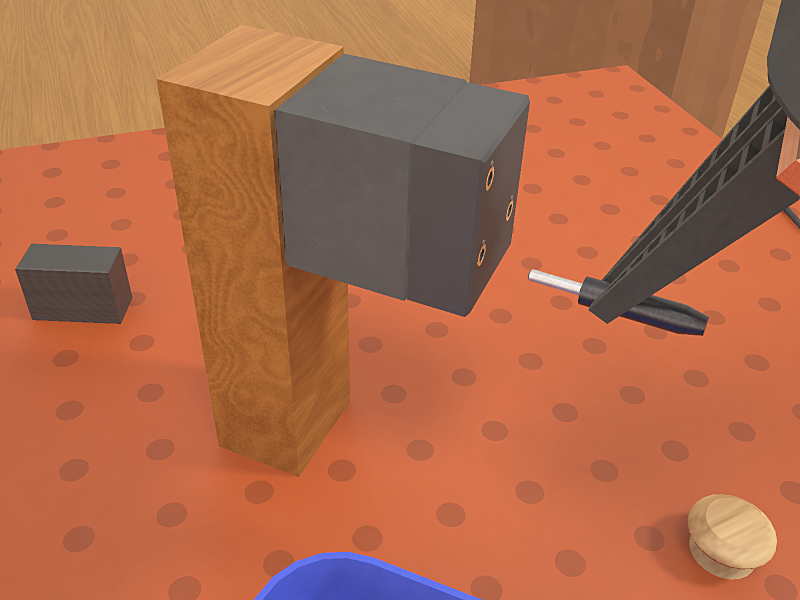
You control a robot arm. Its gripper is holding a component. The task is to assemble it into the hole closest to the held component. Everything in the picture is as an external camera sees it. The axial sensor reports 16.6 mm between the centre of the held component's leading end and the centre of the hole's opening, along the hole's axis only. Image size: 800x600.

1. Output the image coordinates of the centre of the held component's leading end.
(529, 274)
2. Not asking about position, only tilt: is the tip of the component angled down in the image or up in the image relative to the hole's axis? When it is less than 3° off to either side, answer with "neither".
neither
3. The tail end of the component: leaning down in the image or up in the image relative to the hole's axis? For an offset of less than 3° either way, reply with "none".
none
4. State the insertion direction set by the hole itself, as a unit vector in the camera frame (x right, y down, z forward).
[-0.92, -0.28, 0.29]
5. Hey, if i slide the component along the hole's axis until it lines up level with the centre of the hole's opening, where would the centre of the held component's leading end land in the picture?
(480, 260)
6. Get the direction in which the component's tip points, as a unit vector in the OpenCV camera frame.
[-0.88, -0.29, 0.37]
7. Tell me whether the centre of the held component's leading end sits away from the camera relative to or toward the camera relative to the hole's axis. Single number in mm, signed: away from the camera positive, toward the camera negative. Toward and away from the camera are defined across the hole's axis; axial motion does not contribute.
1.3
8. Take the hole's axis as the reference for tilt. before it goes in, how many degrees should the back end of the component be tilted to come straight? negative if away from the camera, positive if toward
-5°
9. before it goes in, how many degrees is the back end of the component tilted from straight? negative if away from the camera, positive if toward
+5°
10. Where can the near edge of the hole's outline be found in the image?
(480, 254)
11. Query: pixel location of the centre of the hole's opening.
(481, 255)
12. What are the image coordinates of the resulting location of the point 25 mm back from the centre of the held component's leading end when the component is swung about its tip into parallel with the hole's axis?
(605, 295)
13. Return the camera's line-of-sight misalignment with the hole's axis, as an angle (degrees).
77°
